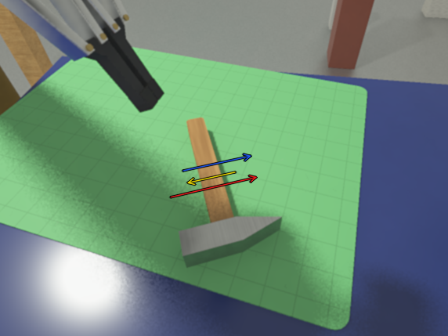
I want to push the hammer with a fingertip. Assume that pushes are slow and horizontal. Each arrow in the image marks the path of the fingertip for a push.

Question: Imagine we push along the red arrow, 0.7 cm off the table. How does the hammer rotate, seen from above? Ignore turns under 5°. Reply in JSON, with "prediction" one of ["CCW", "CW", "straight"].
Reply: {"prediction": "CW"}
